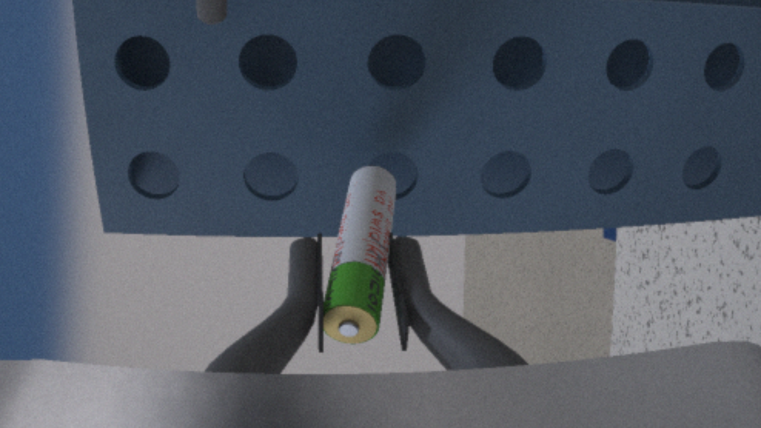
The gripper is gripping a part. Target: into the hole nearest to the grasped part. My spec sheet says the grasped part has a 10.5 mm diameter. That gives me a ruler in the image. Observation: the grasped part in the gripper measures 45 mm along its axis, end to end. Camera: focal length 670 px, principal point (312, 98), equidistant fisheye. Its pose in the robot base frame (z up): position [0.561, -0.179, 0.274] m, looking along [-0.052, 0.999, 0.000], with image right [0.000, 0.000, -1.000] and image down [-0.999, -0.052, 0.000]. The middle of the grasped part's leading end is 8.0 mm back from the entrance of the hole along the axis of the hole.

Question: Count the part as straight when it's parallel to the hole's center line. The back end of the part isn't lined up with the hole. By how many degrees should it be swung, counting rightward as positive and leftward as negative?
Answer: +11°

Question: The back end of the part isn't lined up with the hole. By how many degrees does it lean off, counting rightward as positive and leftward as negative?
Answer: -11°

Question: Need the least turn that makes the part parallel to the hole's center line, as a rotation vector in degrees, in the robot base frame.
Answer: [9, -3, 6]

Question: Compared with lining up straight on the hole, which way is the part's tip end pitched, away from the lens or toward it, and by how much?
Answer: Toward the lens, 4°

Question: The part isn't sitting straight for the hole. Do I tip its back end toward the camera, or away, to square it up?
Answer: Toward

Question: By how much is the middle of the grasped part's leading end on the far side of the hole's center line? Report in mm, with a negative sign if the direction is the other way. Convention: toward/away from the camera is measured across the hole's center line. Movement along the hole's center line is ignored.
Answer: -3.5

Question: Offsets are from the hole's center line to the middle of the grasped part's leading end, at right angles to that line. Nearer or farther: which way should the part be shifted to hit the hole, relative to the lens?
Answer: Farther

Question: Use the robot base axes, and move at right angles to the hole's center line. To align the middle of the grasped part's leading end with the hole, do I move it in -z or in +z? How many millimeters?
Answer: -z, 5.0 mm

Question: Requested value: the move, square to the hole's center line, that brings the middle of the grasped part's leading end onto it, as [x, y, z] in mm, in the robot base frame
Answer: [-2.3, 0.8, -5.0]
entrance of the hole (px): (391, 176)
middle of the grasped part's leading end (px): (373, 184)
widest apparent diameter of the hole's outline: 55 px
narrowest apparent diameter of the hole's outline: 47 px
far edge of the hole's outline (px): (395, 199)
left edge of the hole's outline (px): (364, 182)
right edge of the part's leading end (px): (395, 182)
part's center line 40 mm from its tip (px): (352, 309)
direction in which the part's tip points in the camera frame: [0.17, -0.45, 0.88]
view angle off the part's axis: 35°
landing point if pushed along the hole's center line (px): (370, 168)
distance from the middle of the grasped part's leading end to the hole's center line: 5.6 mm
